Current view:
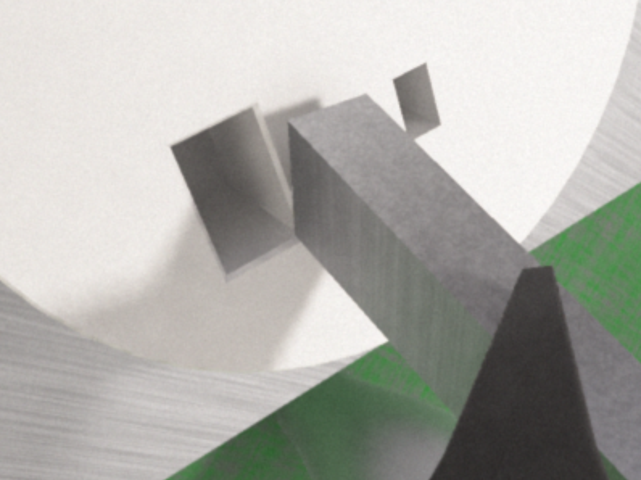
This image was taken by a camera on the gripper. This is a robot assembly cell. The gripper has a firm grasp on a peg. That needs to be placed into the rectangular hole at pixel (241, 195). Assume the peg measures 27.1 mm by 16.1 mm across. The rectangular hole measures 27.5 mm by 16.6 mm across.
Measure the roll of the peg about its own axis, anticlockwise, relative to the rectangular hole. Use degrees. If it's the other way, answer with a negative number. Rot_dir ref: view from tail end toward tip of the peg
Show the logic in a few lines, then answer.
Across its tip, its midline runs from [291, 180] to [366, 152]
Matched to the rectangular hole, that would run from [292, 185] to [366, 148]
So it's rolled about 7° clockwise
Answer: -7

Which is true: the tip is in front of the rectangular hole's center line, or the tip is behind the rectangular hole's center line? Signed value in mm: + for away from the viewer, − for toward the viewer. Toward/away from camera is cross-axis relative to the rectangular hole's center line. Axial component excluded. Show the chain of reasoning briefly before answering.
Tip at [329, 166], rectangular hole at [241, 195]
Gap along the axis ≈ 5.5 mm
Pushed straight in, it lands at [314, 157]
Its miss has a component of 42.2 px away from the viewer
Scale that way ≈ 4.7 px/mm
Offset = 42.2 / 4.7 = 9.0 mm
Answer: 9.0

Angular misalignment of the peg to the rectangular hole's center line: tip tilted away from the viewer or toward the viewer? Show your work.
Tip at [329, 166]
50 mm back along its center line: [491, 338]
If it were straight, that would be at [494, 266]
The difference has a component of 45.9 px away from the viewer
At about 4.23 px/mm, that's 45.9 / 4.23 = 10.9 mm
Its tail end leans asin(10.9 / 50) = 13° that way, so its tip points toward the viewer
Answer: toward

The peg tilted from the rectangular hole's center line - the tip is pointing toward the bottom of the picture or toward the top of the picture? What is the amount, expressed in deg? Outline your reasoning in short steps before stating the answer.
Tip at [329, 166]
50 mm back along its center line: [491, 338]
If it were straight, that would be at [494, 266]
The difference has a component of 61.6 px toward the bottom of the picture
At about 6.13 px/mm, that's 61.6 / 6.13 = 10.0 mm
Its tail end leans asin(10.0 / 50) = 12° that way, so its tip points toward the top of the picture
Answer: up, 12 degrees
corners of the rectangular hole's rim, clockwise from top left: [172, 148], [254, 107], [302, 236], [228, 277]
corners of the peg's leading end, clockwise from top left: [287, 120], [366, 93], [365, 206], [295, 235]
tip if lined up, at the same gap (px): [255, 205]
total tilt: 17 degrees
